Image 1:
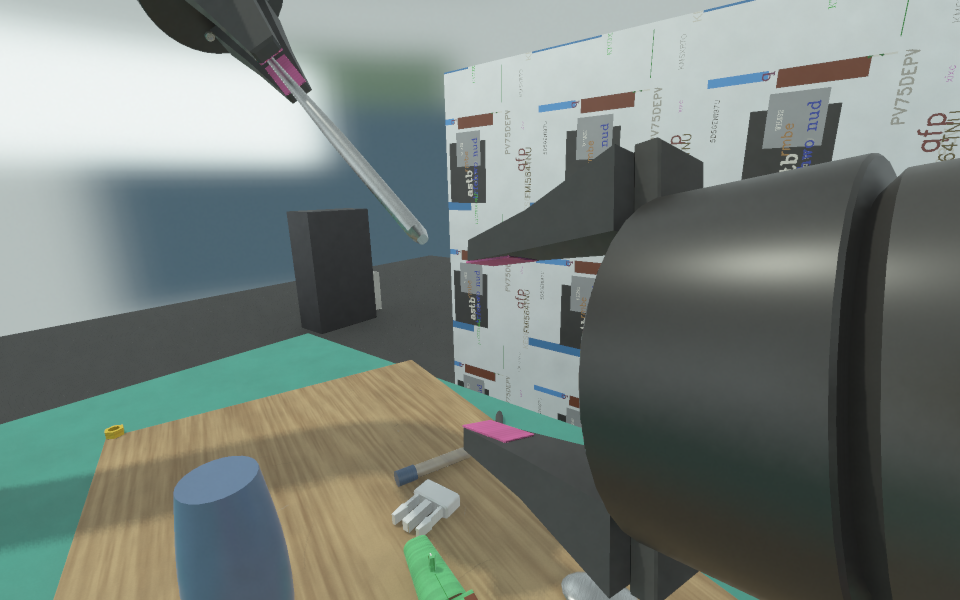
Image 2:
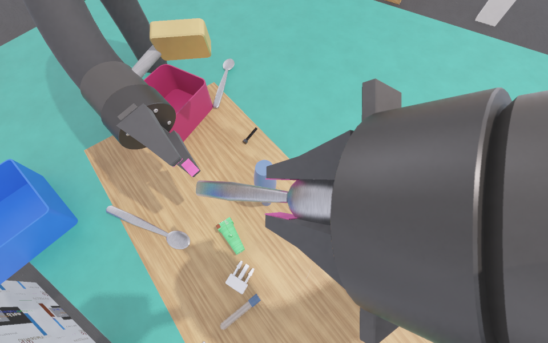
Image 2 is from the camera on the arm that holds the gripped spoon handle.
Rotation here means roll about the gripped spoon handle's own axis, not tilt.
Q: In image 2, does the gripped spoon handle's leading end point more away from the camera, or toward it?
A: Away
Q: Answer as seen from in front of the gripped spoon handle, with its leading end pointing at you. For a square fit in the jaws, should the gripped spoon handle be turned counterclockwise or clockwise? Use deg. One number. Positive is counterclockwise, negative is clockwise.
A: -4
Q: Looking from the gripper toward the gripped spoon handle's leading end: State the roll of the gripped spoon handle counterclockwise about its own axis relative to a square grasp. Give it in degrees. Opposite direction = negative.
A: -4
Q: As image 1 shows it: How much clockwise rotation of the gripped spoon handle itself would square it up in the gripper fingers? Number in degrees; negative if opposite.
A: 4
